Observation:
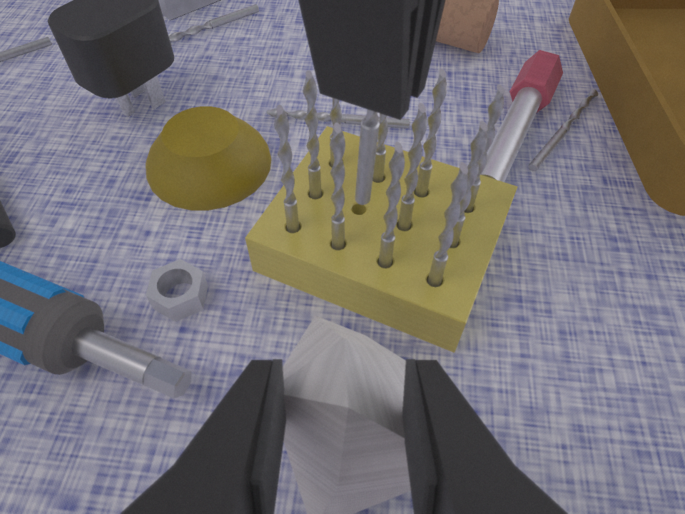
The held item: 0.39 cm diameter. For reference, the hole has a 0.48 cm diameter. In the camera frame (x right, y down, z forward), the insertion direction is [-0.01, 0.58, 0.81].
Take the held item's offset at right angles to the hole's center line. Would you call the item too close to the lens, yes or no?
Yes
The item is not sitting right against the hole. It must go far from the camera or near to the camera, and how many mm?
Far from the camera, by 22.9 mm.
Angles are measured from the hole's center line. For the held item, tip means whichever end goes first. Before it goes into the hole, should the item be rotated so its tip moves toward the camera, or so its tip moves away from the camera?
It should be rotated so its tip moves toward the camera.
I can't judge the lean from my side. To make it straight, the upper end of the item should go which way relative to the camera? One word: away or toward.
away
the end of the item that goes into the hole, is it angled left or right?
left
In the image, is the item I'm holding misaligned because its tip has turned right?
No
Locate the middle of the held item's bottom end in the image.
(362, 199)
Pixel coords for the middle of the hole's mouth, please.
(358, 208)
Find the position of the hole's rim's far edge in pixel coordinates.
(359, 202)
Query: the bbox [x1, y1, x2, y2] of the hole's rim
[351, 202, 366, 214]
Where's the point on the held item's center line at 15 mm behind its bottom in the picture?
(366, 159)
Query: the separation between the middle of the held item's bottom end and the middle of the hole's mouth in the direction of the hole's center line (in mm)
29.5
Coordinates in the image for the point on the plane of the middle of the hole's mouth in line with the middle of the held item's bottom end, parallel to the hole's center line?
(359, 266)
